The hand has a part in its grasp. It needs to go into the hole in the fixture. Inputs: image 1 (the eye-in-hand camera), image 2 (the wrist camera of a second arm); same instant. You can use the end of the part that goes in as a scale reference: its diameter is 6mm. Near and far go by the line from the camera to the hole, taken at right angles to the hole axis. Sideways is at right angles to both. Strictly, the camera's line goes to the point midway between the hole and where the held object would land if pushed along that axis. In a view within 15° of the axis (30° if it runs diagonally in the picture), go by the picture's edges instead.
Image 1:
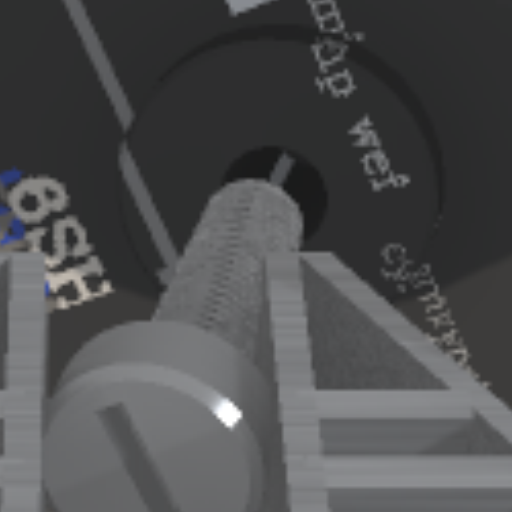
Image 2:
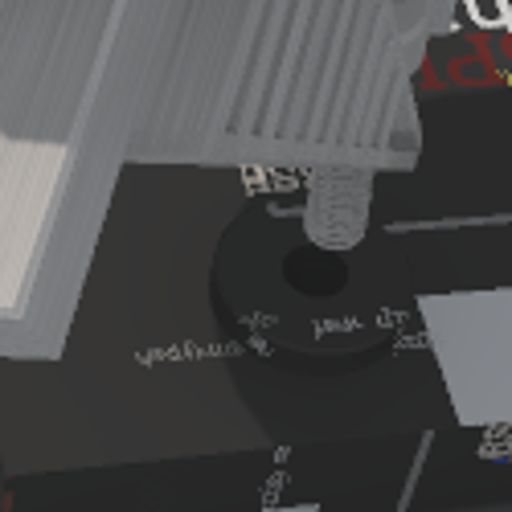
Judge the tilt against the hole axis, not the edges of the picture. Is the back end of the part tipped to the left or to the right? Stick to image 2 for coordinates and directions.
left
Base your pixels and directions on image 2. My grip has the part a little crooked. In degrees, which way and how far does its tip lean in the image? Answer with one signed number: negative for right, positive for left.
-5°
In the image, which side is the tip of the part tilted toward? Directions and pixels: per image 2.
Right
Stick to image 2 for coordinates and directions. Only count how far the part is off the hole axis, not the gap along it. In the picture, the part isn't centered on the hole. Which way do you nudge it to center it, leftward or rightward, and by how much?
Leftward, 0.7 mm
